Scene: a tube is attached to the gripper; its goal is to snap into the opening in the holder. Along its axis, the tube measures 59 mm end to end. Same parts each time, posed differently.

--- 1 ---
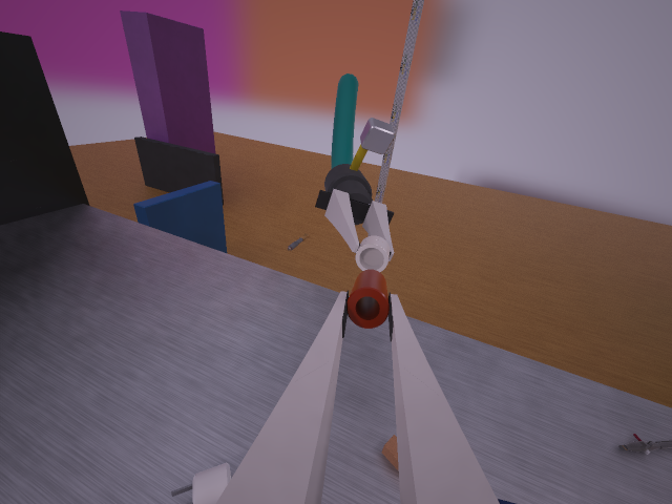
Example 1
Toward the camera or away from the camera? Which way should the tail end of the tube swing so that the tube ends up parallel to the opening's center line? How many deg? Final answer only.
Away, 17.3°
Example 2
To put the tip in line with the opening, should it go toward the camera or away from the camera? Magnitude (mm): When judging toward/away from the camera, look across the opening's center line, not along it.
Away, 10.0 mm
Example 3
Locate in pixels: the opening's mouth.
(371, 259)
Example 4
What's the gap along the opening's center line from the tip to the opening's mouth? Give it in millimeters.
65.3 mm

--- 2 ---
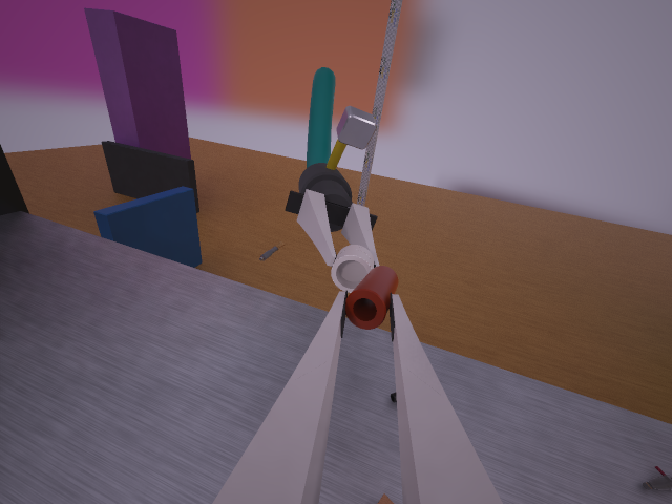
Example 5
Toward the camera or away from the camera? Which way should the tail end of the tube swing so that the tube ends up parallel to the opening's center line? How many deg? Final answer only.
Away, 10.3°
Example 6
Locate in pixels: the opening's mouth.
(351, 274)
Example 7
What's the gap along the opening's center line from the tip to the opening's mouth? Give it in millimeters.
5.5 mm

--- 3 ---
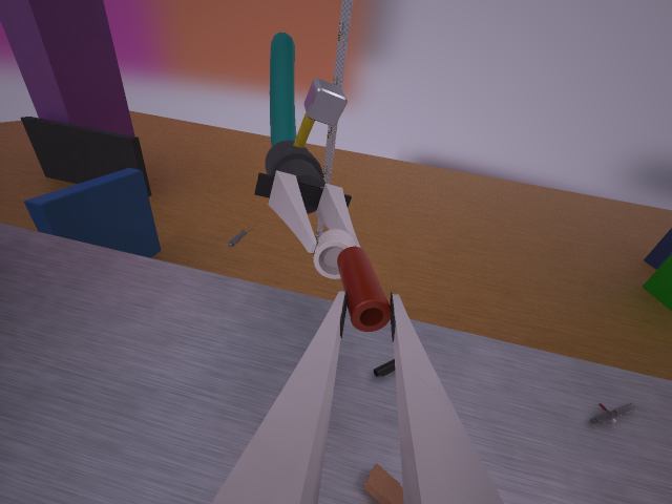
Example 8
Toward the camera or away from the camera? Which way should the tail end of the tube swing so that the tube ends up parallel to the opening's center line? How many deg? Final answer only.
Toward, 2.6°
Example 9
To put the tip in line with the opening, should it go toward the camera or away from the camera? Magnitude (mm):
Away, 3.2 mm
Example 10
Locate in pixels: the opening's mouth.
(334, 260)
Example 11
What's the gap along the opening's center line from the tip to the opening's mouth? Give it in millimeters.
4.3 mm
